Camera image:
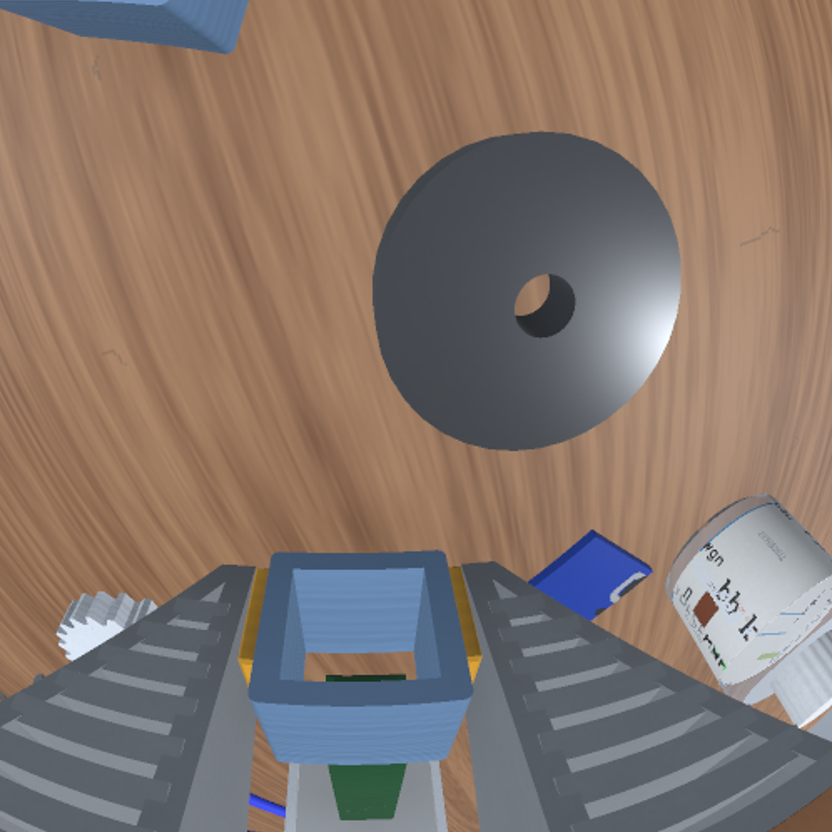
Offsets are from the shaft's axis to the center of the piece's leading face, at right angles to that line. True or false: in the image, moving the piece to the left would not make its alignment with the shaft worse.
False

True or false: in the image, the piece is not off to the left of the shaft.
False

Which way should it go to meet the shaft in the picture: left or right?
Right
